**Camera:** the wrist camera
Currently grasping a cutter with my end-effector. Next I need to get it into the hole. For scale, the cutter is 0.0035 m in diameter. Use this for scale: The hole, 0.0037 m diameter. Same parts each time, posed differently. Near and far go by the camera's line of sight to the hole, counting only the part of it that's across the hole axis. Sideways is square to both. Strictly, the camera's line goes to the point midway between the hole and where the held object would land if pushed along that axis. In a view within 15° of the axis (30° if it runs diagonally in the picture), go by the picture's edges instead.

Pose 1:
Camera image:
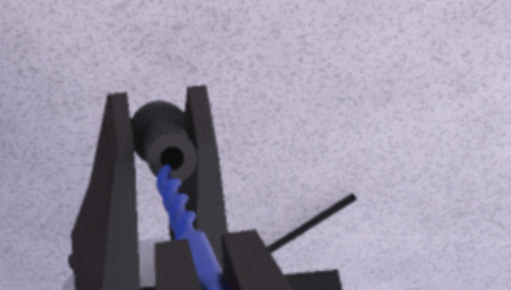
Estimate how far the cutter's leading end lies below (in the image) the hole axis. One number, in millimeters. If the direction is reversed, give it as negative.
1.5
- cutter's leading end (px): (165, 176)

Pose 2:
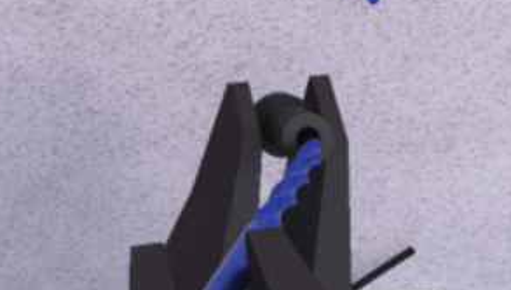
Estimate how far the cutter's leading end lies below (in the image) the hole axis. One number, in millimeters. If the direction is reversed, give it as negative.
1.1
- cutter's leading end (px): (314, 149)

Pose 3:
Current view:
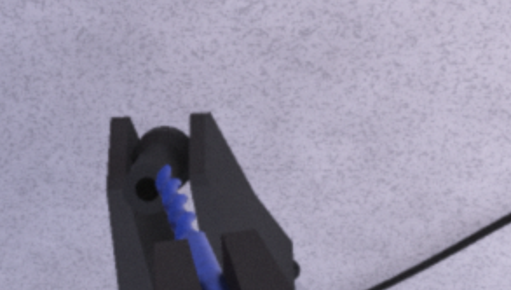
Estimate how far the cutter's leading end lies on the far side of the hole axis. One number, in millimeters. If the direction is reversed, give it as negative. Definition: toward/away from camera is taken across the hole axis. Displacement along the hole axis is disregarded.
-3.8
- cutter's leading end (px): (165, 176)
